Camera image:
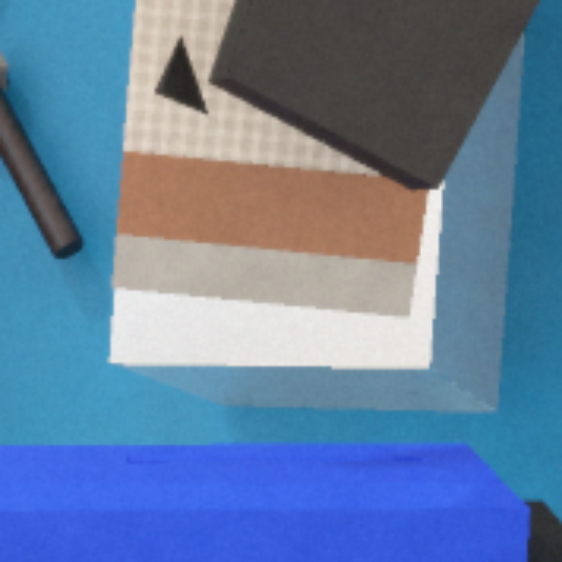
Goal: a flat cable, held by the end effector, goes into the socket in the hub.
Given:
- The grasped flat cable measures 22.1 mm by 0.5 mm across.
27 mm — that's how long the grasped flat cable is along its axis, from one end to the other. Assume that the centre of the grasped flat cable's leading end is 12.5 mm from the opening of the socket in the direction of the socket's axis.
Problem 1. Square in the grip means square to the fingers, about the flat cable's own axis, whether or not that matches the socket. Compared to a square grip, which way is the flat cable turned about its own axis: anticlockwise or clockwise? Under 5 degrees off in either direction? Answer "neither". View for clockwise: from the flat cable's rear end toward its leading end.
clockwise
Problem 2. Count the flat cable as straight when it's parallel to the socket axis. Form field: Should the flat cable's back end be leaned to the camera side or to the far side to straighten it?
The back end should be leaned 6° to the far side.
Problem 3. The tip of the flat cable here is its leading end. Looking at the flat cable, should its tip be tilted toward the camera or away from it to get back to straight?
toward
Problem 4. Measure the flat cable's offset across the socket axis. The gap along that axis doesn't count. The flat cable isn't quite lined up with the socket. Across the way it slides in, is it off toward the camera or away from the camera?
toward
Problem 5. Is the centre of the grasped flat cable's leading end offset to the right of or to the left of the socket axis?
left
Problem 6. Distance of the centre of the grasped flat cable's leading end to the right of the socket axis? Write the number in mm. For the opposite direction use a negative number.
-1.5
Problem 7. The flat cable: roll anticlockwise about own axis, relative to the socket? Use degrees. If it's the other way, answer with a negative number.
-3
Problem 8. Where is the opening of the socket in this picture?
(277, 458)
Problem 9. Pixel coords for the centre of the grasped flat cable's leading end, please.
(260, 302)
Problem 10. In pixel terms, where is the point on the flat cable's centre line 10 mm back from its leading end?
(276, 165)
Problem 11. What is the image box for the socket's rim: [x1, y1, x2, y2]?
[130, 456, 425, 461]
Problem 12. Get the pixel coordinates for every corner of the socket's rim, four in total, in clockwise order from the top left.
(130, 457), (422, 456), (425, 459), (130, 461)
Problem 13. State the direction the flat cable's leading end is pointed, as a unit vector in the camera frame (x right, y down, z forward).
[-0.08, 0.92, 0.37]
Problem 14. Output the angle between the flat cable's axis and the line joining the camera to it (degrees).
78 degrees
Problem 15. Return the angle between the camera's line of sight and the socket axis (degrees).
78 degrees
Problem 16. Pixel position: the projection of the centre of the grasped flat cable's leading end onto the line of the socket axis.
(280, 297)
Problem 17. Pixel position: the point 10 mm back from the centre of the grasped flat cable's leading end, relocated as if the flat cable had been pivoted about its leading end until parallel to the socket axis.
(262, 163)
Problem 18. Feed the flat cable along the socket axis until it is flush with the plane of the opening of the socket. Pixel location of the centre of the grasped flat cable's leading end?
(257, 467)
